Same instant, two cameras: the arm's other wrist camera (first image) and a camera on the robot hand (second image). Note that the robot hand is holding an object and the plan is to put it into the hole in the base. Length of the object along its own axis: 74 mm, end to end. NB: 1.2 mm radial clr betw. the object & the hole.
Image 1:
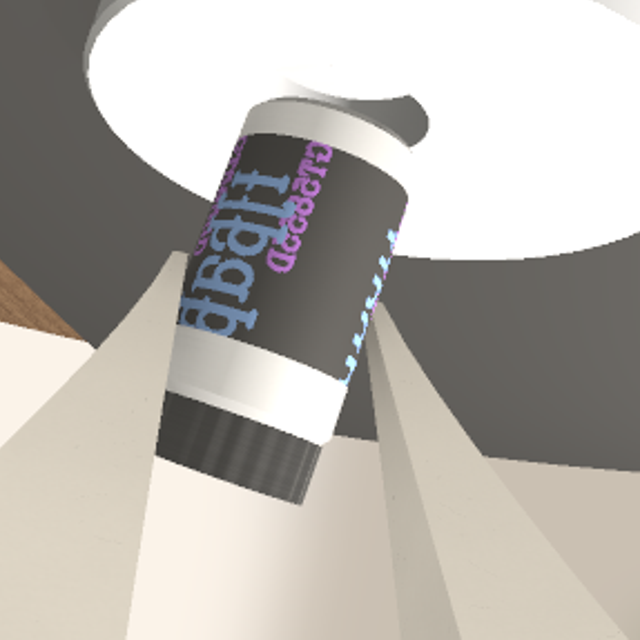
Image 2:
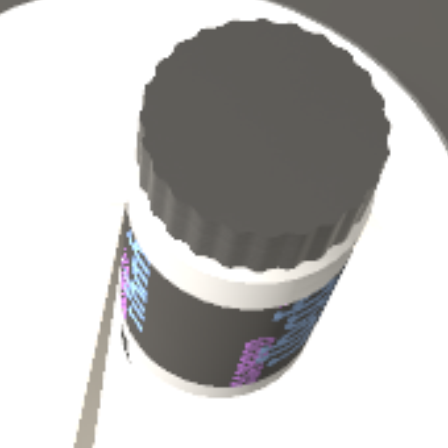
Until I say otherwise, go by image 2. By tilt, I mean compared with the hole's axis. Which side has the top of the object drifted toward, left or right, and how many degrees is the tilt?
Right, 7°
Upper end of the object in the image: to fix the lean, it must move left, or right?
left
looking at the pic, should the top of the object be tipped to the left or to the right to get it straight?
left
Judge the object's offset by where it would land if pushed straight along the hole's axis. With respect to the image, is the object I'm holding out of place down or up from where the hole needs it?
up
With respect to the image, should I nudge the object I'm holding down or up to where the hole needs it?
down
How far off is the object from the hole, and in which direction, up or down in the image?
1.1 mm up
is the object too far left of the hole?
yes
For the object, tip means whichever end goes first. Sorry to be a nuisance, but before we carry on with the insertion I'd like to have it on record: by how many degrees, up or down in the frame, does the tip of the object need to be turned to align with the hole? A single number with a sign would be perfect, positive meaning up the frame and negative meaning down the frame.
+6°
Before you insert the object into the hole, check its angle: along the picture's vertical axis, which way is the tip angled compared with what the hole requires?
Down
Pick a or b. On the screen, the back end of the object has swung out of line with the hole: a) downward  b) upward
b
